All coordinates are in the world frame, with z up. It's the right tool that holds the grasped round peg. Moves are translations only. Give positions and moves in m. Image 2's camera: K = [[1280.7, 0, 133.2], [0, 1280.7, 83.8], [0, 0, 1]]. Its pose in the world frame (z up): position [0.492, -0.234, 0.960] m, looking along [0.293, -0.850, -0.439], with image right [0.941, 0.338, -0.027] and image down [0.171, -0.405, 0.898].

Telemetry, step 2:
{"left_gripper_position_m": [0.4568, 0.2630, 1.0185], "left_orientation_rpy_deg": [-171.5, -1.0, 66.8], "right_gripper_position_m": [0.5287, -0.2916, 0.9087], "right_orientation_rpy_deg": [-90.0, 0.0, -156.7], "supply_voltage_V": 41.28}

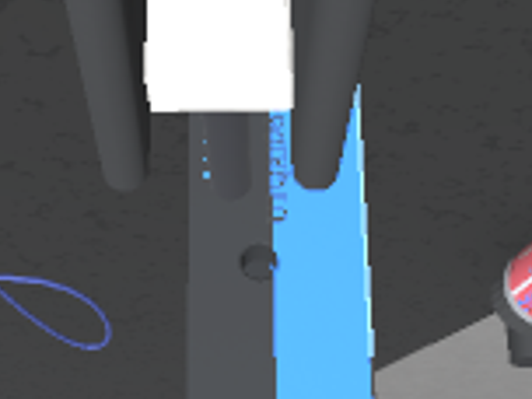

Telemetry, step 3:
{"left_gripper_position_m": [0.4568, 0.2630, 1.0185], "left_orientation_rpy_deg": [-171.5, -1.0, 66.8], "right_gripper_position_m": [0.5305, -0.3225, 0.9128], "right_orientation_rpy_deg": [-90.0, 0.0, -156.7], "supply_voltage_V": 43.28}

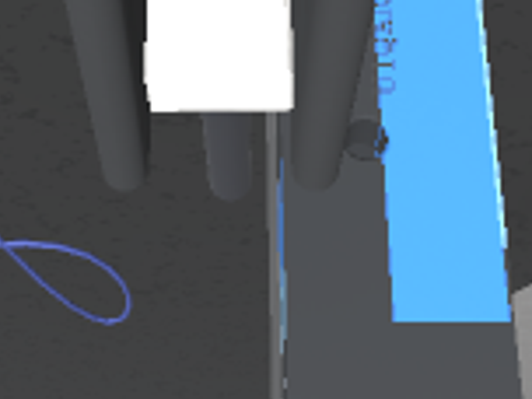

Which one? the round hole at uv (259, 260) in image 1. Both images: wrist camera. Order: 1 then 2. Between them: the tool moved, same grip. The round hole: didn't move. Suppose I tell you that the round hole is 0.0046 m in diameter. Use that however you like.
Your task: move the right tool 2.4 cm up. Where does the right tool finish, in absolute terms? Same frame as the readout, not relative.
[0.5305, -0.3225, 0.9368]

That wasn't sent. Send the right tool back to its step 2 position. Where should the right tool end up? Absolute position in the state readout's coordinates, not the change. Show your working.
Now at [0.5305, -0.3225, 0.9128]
Move by [-0.0018, 0.0309, -0.0041]
x: 0.5305 - 0.0018 = 0.5287
y: -0.3225 + 0.0309 = -0.2916
z: 0.9128 - 0.0041 = 0.9087
Answer: [0.5287, -0.2916, 0.9087]
